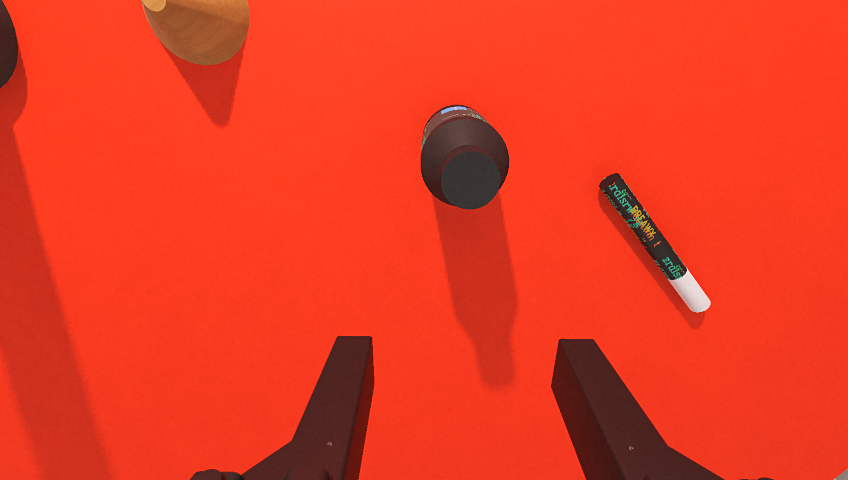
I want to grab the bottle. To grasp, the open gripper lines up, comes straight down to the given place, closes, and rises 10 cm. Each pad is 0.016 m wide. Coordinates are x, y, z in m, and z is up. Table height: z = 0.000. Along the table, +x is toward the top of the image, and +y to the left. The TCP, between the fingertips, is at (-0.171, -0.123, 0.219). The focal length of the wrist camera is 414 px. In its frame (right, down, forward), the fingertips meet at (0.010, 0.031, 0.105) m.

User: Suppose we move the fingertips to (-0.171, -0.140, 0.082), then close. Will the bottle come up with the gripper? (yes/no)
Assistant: no

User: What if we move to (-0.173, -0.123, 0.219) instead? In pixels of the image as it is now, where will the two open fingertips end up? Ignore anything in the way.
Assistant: (373, 368) and (553, 371)

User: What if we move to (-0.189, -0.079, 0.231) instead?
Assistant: (194, 449) and (380, 451)
